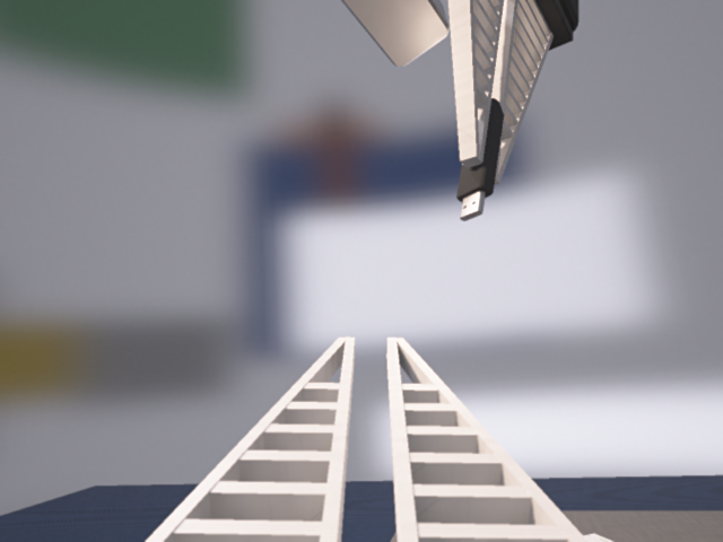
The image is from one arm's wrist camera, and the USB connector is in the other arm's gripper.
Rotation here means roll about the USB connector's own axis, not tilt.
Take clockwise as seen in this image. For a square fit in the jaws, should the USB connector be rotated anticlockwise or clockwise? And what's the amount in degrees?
16.6° clockwise
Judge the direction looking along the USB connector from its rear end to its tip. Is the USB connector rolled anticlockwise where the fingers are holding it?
no
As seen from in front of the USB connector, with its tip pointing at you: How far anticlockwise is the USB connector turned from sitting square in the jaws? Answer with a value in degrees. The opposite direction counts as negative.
16.6
